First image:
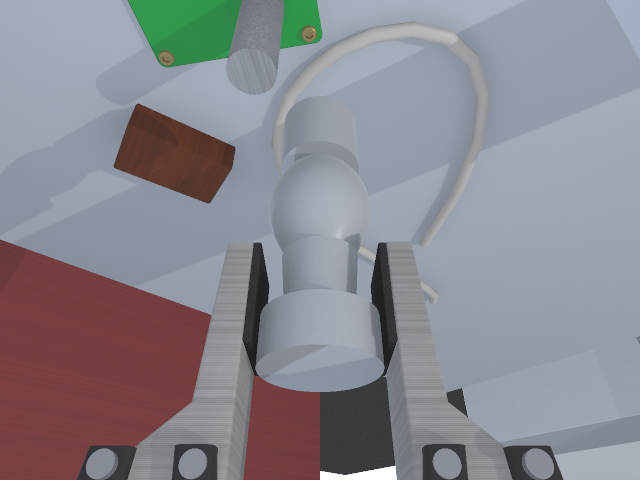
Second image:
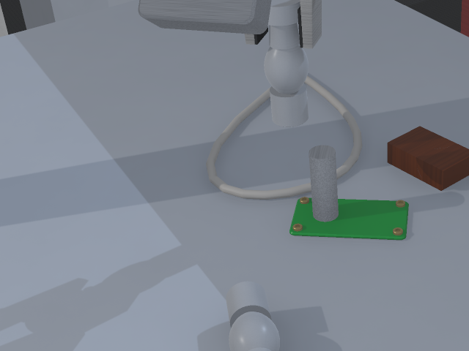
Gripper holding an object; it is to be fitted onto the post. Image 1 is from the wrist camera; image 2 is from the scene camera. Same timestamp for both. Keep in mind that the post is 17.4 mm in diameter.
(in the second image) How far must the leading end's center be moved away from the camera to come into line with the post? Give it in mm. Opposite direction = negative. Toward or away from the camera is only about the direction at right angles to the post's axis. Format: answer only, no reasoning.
-16
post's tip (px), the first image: [251, 72]
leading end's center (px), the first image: [319, 126]
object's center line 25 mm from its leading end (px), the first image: [319, 178]
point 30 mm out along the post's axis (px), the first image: [242, 128]
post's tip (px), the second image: [322, 151]
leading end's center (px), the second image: [290, 118]
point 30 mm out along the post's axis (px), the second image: [319, 111]
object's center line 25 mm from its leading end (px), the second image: [287, 84]
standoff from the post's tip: 18 mm
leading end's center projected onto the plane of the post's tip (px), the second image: [292, 141]
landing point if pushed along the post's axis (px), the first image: [319, 95]
